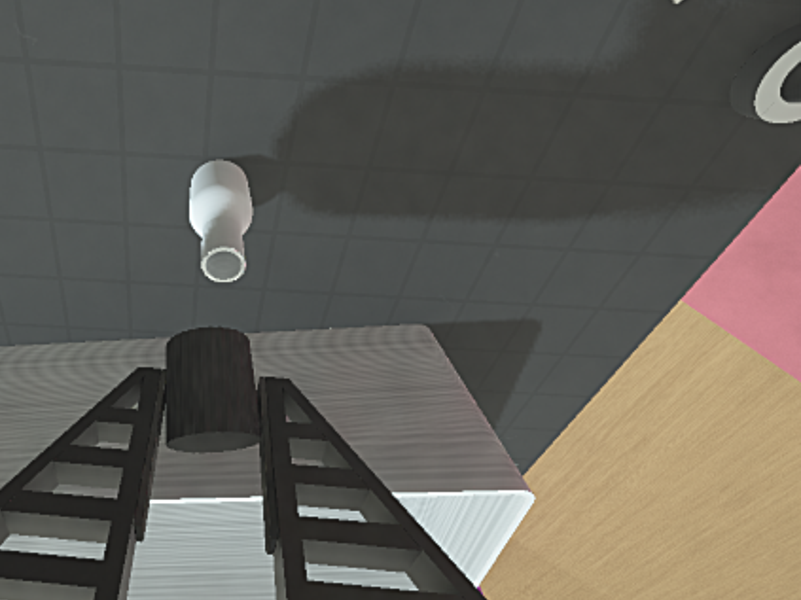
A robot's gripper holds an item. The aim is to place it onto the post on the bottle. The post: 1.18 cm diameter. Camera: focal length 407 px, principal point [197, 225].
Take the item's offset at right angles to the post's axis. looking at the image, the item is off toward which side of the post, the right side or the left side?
the left side

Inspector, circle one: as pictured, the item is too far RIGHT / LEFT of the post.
Left

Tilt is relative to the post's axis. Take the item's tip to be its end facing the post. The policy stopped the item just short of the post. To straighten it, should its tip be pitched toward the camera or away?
Its tip should be pitched away from the camera.

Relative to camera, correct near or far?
Far

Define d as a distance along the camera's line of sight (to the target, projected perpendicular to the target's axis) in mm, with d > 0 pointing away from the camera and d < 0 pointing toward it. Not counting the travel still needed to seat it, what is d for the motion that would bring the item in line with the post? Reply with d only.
1.1

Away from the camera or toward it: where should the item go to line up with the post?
Away from it

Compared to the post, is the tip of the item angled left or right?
Left.

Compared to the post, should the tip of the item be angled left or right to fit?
Right.
